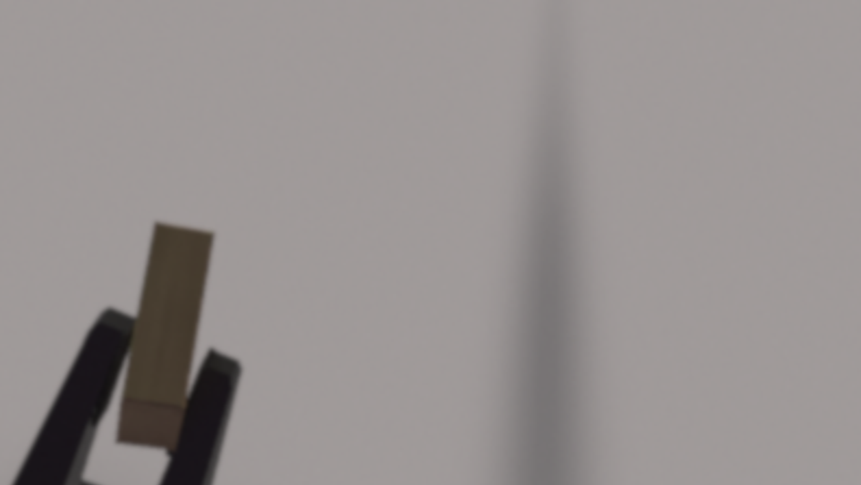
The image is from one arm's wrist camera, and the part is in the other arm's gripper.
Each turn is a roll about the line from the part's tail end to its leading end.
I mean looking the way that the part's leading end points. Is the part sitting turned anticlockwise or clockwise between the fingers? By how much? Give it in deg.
Clockwise, 15 degrees

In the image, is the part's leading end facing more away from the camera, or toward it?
Toward

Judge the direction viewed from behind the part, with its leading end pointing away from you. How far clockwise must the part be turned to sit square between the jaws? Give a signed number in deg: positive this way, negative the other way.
-15
